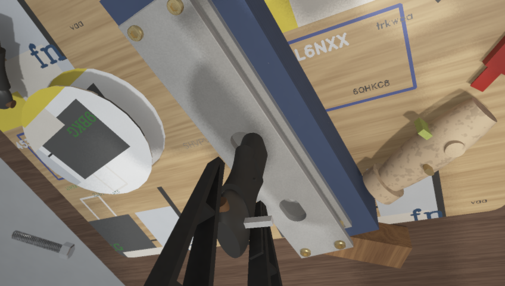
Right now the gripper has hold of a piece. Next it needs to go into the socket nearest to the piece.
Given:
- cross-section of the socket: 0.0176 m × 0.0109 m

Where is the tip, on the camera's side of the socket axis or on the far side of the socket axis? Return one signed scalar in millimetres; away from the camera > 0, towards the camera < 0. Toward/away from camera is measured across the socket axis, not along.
-4

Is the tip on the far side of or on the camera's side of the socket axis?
Camera's side

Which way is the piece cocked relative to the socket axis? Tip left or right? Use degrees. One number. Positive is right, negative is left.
1

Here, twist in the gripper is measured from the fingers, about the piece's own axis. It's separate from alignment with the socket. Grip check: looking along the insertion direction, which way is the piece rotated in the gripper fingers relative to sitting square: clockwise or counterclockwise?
Clockwise

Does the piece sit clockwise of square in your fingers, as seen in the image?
Yes

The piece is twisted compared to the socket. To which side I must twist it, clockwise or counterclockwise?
Counterclockwise

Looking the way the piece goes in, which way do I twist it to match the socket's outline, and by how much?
Counterclockwise, 15°

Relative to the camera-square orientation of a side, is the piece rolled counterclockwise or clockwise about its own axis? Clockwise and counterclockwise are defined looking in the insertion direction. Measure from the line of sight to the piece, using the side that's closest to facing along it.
Counterclockwise

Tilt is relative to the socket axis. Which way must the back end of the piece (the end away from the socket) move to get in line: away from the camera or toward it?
Away from the camera

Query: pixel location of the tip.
[255, 147]

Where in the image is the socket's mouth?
[246, 146]

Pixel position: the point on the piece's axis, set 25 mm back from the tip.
[244, 182]

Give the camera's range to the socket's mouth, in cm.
16.2 cm

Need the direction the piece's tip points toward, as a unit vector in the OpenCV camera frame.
[0.17, -0.54, 0.82]

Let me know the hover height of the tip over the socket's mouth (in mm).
3

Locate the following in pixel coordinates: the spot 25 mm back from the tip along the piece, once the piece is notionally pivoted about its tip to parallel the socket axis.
[245, 186]

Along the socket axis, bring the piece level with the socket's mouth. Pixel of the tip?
[256, 142]
